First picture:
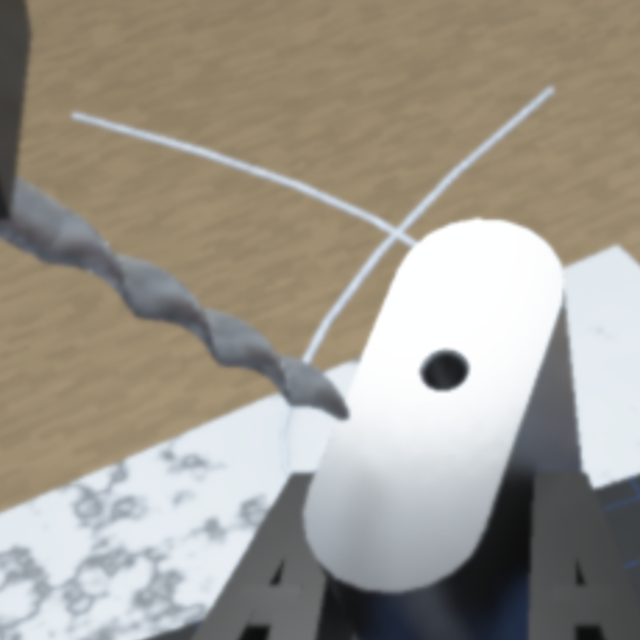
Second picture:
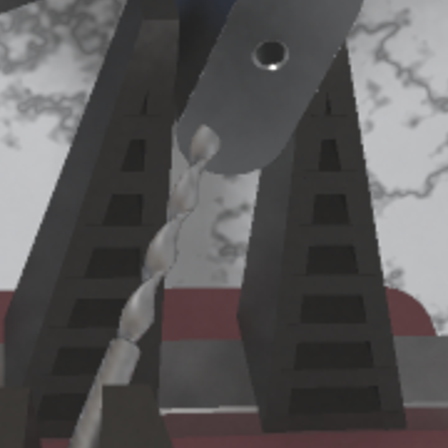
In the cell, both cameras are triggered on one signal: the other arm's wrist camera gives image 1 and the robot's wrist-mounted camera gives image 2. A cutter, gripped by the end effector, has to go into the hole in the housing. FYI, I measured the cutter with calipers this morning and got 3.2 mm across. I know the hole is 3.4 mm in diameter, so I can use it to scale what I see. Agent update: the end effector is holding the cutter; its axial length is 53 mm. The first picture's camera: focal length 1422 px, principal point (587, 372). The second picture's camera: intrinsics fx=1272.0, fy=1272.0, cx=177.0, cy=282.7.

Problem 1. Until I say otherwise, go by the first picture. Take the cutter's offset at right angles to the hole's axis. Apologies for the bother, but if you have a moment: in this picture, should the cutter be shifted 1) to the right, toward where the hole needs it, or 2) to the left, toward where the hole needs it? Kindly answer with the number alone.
1
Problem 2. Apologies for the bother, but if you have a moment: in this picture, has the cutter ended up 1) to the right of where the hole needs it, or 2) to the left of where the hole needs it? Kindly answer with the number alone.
2
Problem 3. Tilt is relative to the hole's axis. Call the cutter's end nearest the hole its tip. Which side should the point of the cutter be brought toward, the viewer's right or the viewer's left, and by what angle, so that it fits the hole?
The viewer's left, 21.6°
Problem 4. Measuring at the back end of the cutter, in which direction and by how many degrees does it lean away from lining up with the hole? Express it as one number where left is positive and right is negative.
+21.6°
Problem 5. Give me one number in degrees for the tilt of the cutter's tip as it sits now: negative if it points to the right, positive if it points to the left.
-21.6°
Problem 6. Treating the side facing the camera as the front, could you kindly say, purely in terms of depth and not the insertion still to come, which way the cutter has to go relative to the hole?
Toward the back
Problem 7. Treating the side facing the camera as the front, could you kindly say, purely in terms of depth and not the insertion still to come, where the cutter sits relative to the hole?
In front of it
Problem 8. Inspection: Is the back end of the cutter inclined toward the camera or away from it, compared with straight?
The back end is inclined 2.5° toward the camera.
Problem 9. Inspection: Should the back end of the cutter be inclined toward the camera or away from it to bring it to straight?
The back end should be inclined 2.5° away from the camera.
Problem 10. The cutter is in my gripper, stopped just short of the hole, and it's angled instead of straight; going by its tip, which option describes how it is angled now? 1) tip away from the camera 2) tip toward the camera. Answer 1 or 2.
1
